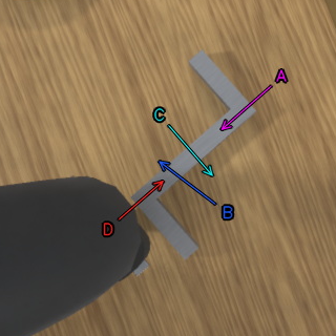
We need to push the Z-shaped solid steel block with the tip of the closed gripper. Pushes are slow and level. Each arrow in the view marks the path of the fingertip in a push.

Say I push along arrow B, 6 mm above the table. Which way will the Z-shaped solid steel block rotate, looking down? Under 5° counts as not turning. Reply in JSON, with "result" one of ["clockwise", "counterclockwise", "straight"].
{"result": "clockwise"}
